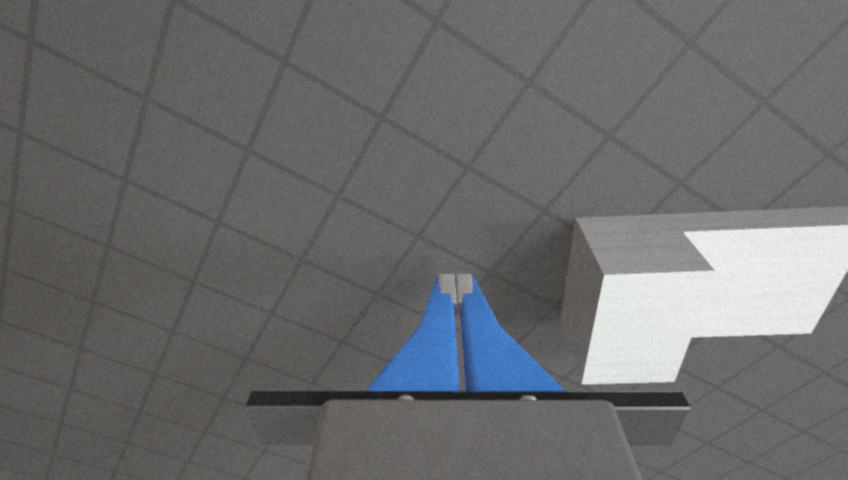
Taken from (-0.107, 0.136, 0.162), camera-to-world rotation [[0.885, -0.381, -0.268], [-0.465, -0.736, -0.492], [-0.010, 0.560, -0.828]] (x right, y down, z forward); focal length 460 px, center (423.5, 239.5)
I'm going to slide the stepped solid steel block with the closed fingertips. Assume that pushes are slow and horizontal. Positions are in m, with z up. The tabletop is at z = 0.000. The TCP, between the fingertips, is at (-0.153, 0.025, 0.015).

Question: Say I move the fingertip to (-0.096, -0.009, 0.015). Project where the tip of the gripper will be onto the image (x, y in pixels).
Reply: (614, 289)

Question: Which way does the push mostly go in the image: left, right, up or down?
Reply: right

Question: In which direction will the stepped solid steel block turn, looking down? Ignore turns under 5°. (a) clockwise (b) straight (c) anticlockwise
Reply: b
